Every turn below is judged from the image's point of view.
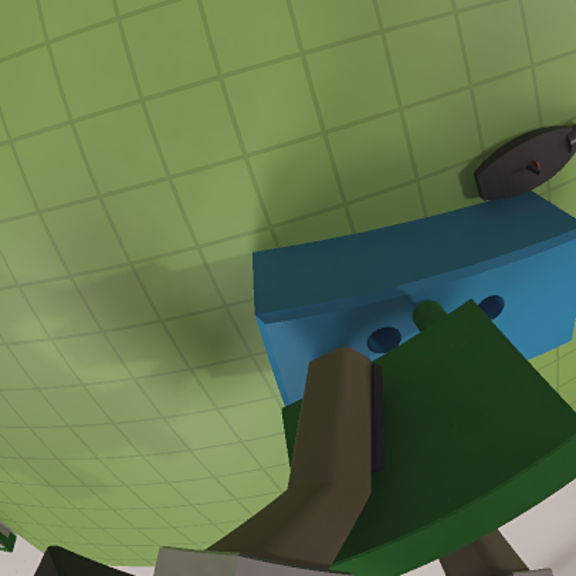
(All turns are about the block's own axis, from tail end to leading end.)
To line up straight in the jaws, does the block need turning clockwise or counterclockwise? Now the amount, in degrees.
counterclockwise, 15°

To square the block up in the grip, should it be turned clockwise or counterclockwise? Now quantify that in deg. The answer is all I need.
counterclockwise, 15°
